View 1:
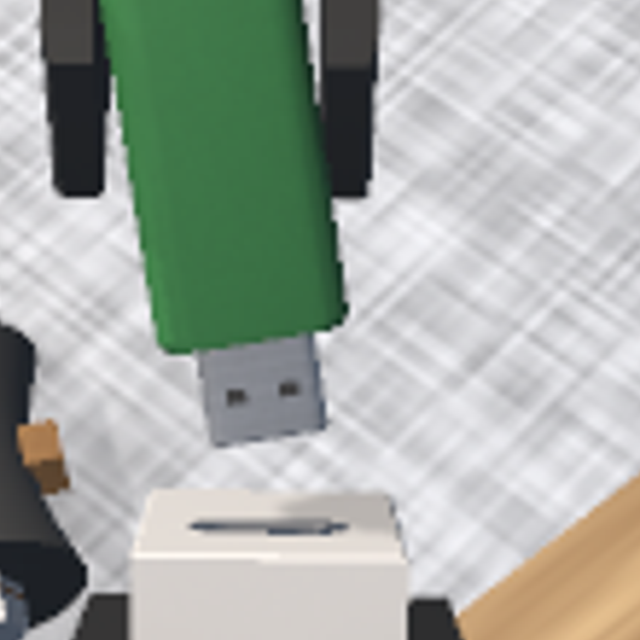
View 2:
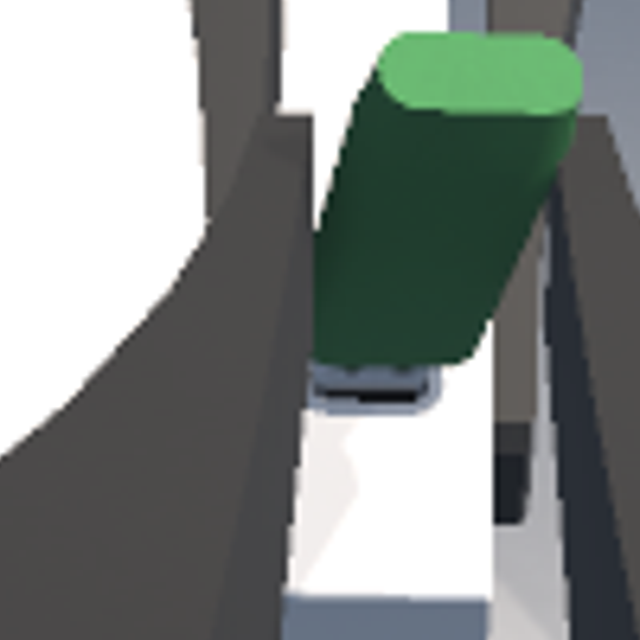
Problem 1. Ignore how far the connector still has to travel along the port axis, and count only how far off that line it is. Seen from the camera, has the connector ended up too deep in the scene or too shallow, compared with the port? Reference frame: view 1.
Too deep

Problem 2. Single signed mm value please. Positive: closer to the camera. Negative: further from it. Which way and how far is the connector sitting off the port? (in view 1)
-2

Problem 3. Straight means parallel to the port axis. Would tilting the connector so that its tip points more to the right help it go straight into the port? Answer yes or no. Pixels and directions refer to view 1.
no

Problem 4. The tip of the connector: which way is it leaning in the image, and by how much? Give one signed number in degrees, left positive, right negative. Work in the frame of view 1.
-10°

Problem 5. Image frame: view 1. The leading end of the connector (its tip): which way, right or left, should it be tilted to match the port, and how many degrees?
Left, 10°

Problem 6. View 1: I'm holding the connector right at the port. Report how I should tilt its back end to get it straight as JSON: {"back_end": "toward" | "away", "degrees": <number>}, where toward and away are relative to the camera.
{"back_end": "away", "degrees": 3}

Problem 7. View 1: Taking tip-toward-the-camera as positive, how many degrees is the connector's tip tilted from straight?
-3 degrees

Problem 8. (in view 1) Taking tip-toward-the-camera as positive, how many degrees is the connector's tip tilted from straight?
-3 degrees
